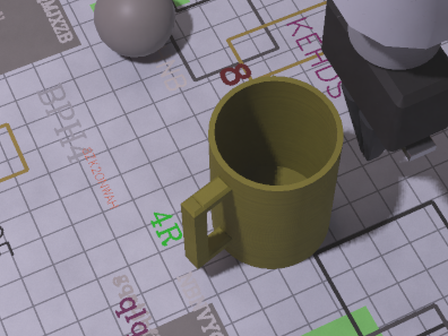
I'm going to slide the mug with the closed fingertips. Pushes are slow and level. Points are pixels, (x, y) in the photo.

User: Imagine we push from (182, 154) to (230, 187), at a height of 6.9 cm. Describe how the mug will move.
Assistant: It slides, and turns counterclockwise by about 30° (seen from above).
